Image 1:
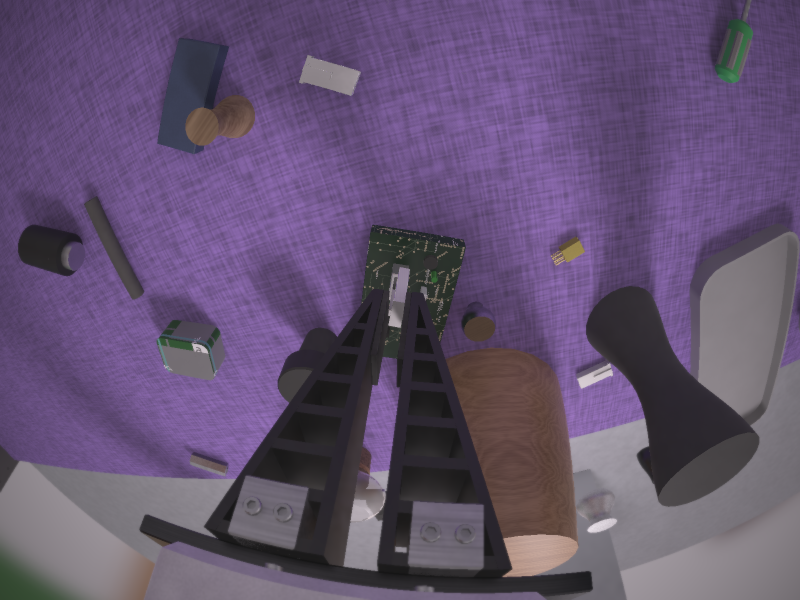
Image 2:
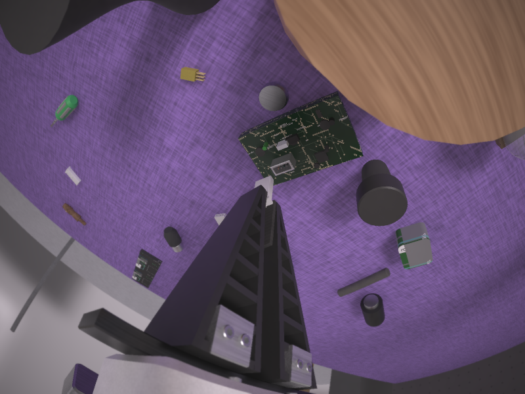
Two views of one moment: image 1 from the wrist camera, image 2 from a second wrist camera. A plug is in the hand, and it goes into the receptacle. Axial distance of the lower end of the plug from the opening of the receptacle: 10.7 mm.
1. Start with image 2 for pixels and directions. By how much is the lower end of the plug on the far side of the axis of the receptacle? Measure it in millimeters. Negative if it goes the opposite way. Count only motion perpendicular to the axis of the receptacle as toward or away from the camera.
8.0

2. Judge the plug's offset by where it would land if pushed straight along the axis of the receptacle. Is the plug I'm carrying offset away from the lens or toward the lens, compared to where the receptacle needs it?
It's offset away from the lens.

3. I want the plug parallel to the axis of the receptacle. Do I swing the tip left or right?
right

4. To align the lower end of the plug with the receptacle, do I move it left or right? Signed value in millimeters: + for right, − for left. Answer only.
9.5

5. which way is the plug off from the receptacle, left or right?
left

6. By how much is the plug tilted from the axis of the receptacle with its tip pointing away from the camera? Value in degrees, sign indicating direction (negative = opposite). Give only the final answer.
3

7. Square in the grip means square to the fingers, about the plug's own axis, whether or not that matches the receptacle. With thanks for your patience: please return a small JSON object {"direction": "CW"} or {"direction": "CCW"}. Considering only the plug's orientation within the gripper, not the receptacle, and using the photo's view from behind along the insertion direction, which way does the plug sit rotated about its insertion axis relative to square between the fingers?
{"direction": "CW"}

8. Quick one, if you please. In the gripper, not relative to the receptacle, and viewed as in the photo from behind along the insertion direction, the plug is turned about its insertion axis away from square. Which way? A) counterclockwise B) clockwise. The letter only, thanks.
B

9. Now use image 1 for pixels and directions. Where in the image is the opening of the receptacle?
(397, 288)

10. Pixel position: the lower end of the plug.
(402, 278)

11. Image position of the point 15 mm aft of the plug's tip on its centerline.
(399, 297)

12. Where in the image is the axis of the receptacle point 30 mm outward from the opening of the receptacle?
(395, 321)

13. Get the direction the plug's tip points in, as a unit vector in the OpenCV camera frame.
[0.09, -0.63, 0.77]

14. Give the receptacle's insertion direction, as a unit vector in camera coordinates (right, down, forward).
[0.03, -0.55, 0.84]

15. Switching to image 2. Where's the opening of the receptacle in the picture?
(282, 168)

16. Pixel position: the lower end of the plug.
(264, 180)

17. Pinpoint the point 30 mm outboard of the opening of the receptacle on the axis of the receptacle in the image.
(274, 193)

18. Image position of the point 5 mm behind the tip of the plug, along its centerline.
(264, 184)

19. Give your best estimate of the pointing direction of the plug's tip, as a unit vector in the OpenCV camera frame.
[0.09, -0.63, 0.77]

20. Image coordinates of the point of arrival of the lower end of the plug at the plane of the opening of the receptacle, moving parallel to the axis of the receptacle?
(267, 172)

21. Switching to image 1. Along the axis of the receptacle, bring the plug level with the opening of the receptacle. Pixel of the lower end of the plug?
(403, 268)
